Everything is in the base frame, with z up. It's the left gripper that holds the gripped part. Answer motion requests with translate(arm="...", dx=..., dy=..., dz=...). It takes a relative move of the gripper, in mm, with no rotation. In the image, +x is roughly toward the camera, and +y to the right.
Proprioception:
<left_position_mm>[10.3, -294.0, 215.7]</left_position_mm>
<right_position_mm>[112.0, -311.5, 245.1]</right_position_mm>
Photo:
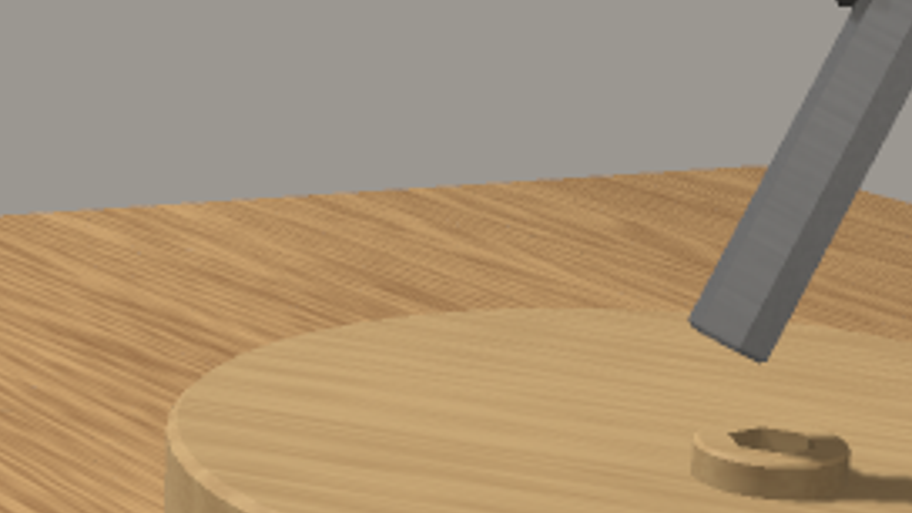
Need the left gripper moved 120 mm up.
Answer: translate(arm="left", dx=0.0, dy=0.0, dz=120.0)
